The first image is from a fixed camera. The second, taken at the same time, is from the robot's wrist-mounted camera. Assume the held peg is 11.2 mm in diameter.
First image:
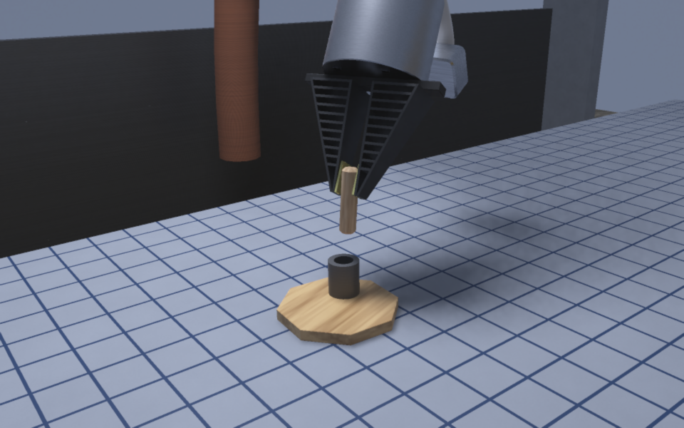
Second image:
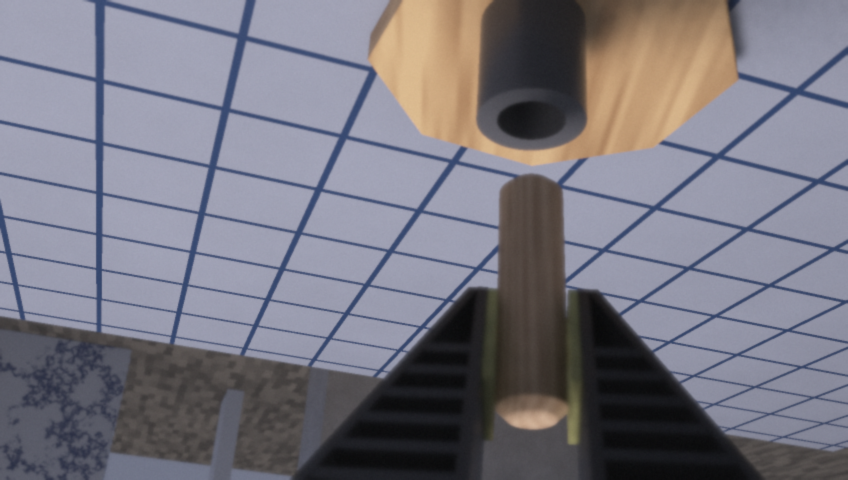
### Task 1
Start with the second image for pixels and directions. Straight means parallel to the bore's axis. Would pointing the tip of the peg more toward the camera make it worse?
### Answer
No
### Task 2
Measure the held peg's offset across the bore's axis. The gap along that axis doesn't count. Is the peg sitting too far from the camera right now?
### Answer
No
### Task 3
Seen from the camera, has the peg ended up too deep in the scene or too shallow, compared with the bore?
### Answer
Too shallow
